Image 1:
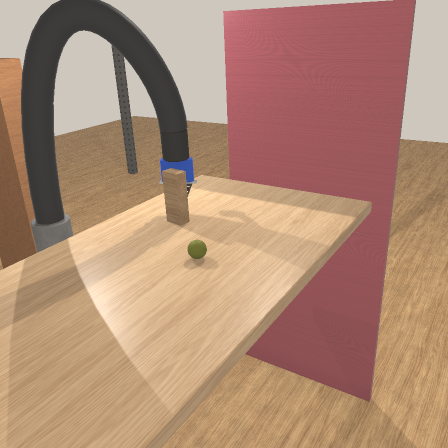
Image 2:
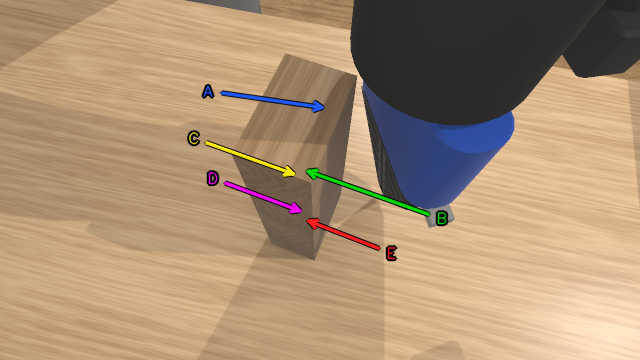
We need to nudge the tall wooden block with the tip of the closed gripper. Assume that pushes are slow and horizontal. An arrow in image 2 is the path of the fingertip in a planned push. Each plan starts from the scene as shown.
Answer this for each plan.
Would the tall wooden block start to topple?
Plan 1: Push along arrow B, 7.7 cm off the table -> Yes.
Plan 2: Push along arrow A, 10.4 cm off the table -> Yes.
